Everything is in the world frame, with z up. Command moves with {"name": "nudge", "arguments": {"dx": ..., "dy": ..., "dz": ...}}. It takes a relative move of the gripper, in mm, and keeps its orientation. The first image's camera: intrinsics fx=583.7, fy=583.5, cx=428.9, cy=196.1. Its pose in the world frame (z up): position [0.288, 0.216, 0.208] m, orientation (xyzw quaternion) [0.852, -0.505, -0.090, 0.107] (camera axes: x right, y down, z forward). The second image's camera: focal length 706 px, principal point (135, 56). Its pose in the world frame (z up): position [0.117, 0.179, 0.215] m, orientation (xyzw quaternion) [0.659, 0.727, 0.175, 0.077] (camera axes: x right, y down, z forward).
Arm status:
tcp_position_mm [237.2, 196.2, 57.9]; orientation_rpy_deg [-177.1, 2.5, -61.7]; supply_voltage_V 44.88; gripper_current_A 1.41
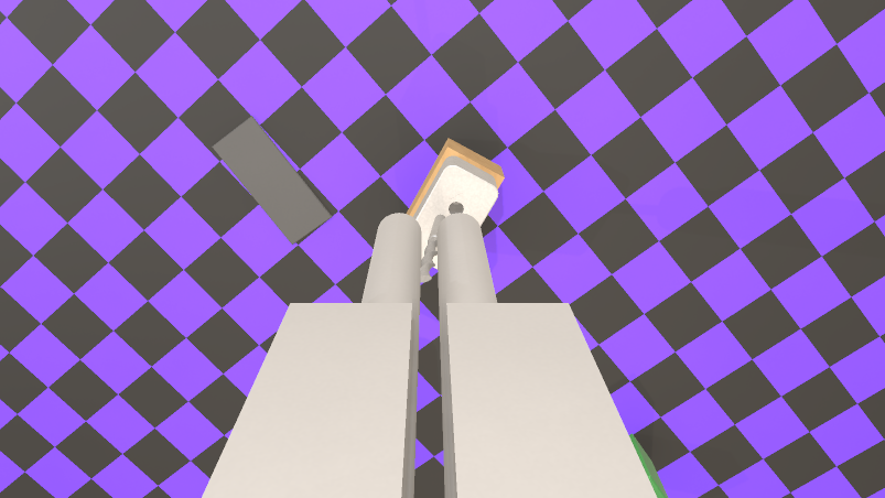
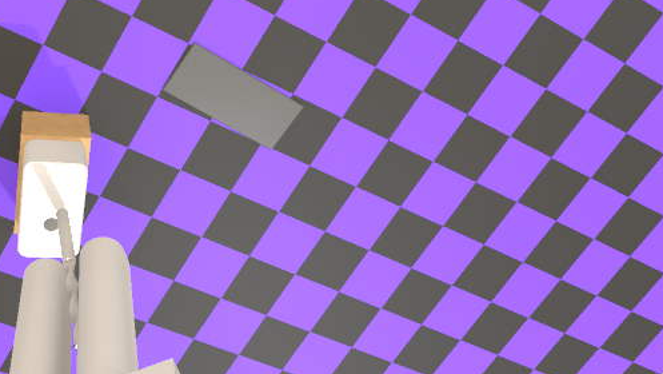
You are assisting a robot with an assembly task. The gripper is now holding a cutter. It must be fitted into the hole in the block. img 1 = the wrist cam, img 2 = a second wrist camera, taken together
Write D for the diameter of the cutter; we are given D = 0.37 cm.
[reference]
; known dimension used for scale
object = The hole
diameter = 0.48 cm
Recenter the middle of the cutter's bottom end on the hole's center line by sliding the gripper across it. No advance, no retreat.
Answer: {"name": "nudge", "arguments": {"dx": 5.2, "dy": -2.8, "dz": 0.0}}
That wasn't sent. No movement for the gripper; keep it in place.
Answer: {"name": "nudge", "arguments": {"dx": 0.0, "dy": 0.0, "dz": 0.0}}
